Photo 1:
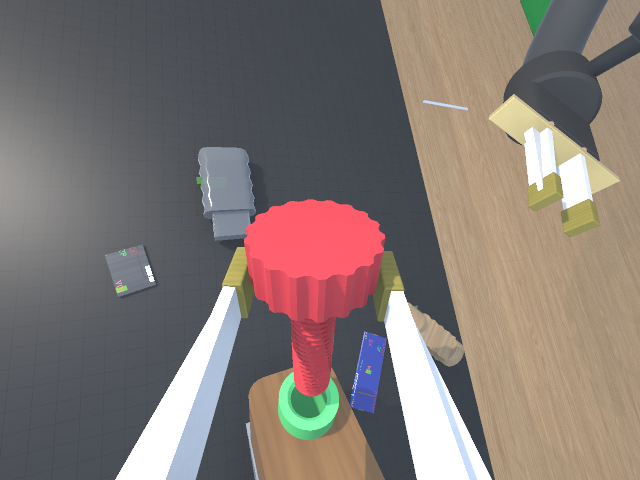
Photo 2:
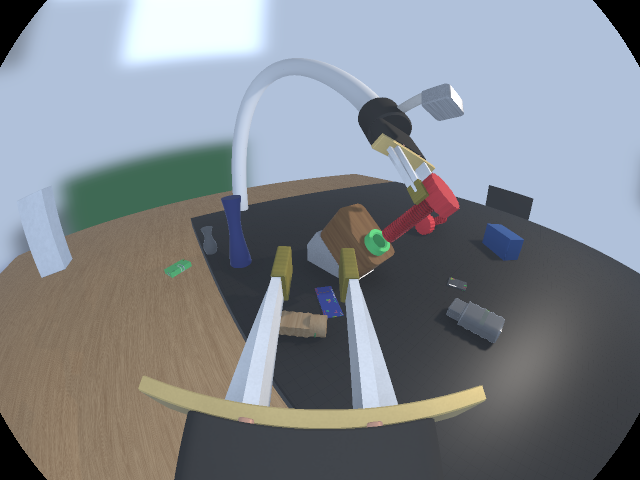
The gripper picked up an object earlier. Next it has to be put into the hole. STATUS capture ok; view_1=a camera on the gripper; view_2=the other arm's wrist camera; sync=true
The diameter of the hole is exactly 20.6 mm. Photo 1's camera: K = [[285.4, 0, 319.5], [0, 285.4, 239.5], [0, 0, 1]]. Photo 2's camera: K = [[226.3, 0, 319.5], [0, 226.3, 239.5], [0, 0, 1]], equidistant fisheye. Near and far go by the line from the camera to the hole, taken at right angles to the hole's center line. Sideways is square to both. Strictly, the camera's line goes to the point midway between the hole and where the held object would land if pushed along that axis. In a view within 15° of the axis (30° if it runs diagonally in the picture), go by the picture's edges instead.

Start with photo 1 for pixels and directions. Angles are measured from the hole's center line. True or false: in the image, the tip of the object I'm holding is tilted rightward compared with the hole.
True

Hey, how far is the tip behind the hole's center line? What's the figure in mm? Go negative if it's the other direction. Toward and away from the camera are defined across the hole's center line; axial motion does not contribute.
2.6

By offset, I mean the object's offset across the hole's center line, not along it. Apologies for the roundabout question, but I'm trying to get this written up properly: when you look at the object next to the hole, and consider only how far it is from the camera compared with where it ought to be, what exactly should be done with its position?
Move it closer to the camera

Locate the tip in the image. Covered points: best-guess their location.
(311, 378)

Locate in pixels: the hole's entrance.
(309, 396)

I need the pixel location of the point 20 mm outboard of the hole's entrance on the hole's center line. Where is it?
(313, 377)

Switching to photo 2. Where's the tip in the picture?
(387, 236)

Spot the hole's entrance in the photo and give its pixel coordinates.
(380, 240)

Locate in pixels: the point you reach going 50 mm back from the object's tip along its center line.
(416, 214)

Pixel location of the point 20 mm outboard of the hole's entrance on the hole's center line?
(389, 231)

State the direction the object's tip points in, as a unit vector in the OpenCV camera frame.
[-0.50, 0.50, 0.71]

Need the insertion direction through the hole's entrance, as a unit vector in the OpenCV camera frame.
[-0.42, 0.51, 0.75]

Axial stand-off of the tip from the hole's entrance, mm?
13.9 mm

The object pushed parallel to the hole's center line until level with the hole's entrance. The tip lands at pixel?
(380, 241)

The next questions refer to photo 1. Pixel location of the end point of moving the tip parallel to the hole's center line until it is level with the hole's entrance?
(309, 391)
